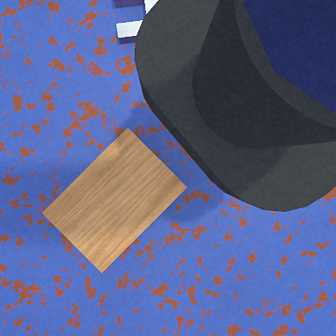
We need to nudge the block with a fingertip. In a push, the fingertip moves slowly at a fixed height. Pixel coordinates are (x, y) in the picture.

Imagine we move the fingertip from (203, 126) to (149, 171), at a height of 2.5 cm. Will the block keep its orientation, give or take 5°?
Yes
